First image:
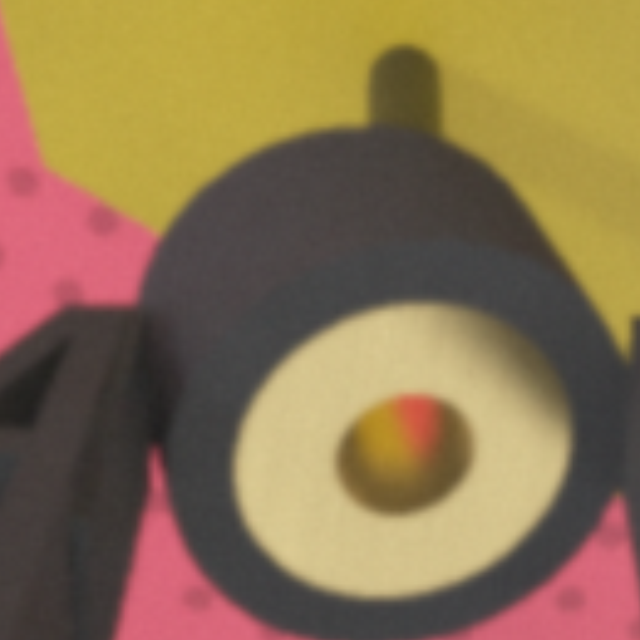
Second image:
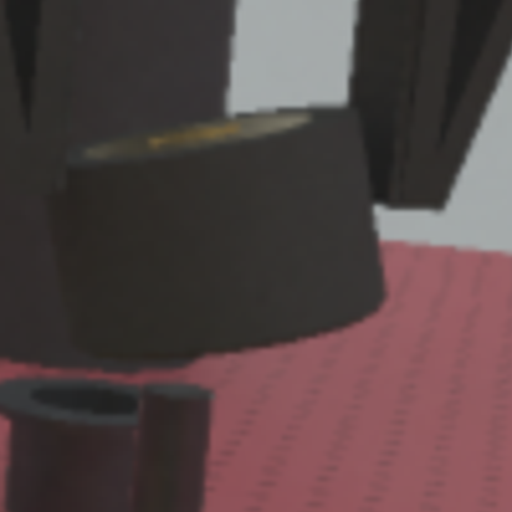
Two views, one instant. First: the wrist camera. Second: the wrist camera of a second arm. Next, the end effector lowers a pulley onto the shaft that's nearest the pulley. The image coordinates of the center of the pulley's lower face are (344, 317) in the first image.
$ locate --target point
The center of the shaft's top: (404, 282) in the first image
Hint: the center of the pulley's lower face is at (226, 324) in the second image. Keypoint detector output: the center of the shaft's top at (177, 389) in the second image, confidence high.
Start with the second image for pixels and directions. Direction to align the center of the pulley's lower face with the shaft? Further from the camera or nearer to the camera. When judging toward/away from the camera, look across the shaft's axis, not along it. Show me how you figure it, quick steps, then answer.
The second image: leading end at (226, 324), shaft at (177, 389)
The first image: leading end at (344, 317), shaft at (404, 282)
Let g be the gap along the axis, d the offset away from the second image's camera, and s the offset to the right in the second image
s ≈ 4.2 mm
In the second image it looks 7.0 mm out along the axis: 0.98 g + 0.21 d = 7.0
In the first image it looks 2.6 mm out along the axis: 0.39 g + 0.87 d - 0.3 s = 2.6
Solving: g = 6.9 mm, d = 1.4 mm
Final answer: nearer

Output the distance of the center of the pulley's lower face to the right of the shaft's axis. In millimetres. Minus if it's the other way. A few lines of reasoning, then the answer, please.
Leading end at (226, 324), shaft at (177, 389)
Gap along the axis ≈ 6.9 mm
Pushed straight on, it lands at (220, 390)
Its miss has a component of 42.7 px to the right
Scale that way ≈ 10.21 px/mm
Offset = 42.7 / 10.21 = 4.2 mm
Final answer: 4.2

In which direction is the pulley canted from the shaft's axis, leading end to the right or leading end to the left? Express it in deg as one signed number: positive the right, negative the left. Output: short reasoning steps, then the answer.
Leading end at (226, 324)
10 mm back along its center line: (210, 228)
If it were straight, that would be at (235, 227)
The difference has a component of 25.0 px to the left
At about 10.32 px/mm, that's 25.0 / 10.32 = 2.4 mm
Its back end leans asin(2.4 / 10) = 14° that way, so its leading end points to the right
Final answer: 14
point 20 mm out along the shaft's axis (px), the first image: (404, 397)
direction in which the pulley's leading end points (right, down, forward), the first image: [-0.21, -0.31, 0.93]
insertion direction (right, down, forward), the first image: [0.02, -0.24, 0.97]
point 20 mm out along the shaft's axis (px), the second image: (195, 195)
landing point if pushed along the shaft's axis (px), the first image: (346, 281)
